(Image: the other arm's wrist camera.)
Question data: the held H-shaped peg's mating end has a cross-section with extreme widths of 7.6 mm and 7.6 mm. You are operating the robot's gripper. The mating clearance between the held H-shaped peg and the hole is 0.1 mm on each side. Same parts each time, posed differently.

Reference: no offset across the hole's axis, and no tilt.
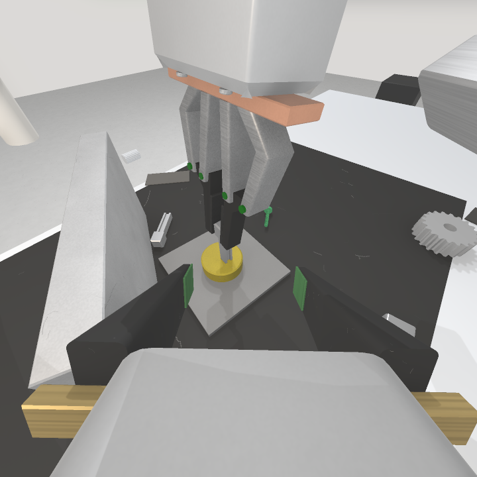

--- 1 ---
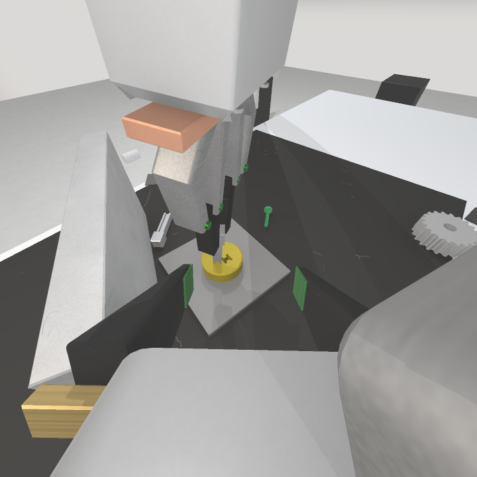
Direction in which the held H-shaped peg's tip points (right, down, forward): [-0.09, 0.58, 0.81]
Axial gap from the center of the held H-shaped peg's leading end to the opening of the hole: 0.8 mm

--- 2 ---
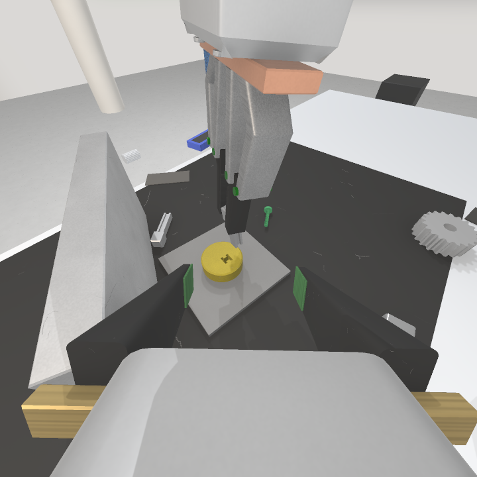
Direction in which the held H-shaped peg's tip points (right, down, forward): [0.09, 0.61, 0.79]
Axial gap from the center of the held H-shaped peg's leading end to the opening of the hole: 11.0 mm

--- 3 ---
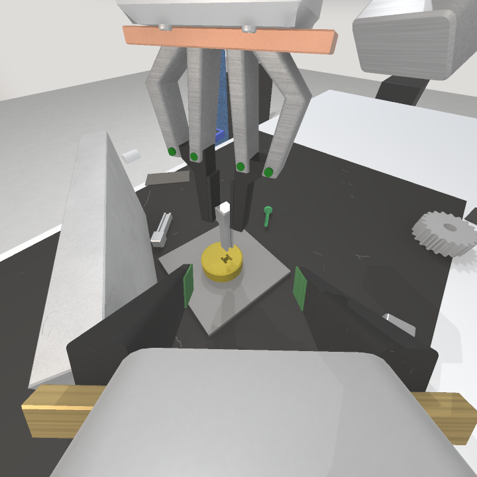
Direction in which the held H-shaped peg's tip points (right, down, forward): [-0.01, 0.64, 0.77]
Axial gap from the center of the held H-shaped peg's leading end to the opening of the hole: 15.8 mm

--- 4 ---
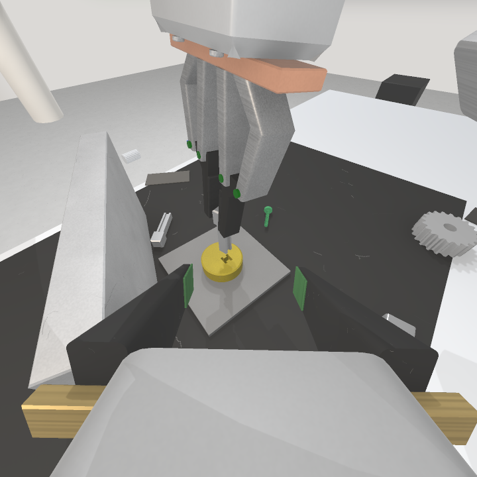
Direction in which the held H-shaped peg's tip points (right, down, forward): [0.00, 0.69, 0.72]
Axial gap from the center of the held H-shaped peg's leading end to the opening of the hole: 11.4 mm

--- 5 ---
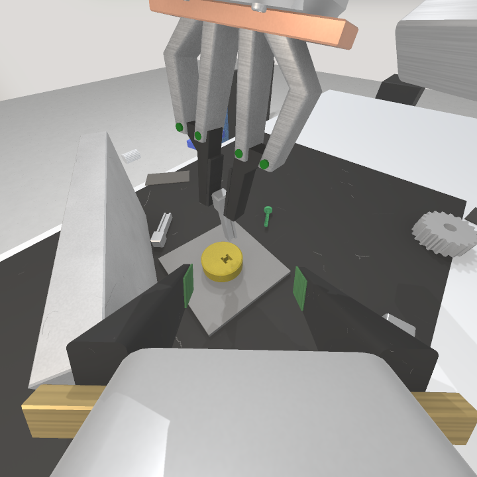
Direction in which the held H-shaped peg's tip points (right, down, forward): [0.14, 0.67, 0.73]
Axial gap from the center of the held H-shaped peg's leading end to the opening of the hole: 22.5 mm

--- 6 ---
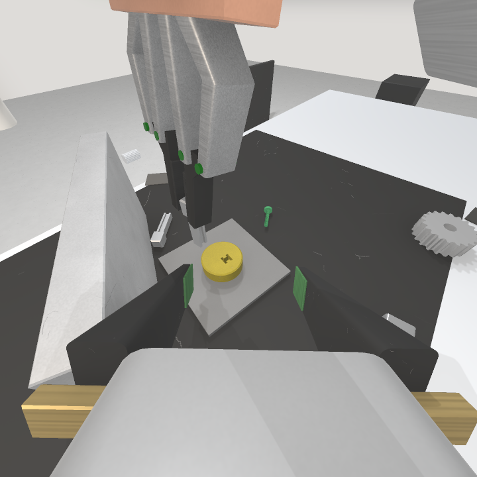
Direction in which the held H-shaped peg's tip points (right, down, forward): [0.01, 0.65, 0.76]
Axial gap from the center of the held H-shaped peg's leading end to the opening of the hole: 25.4 mm

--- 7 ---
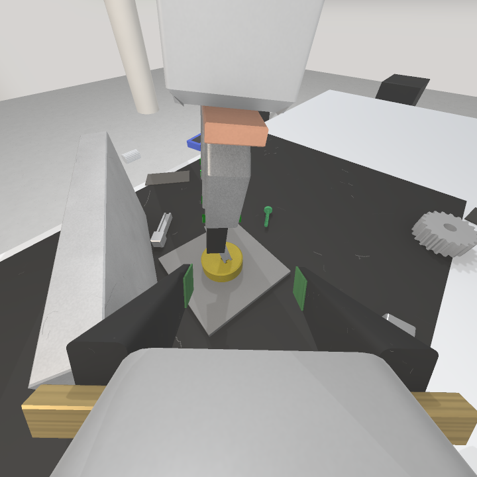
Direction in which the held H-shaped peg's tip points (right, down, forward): [0.19, 0.58, 0.79]
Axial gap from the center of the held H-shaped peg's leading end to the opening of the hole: 0.9 mm
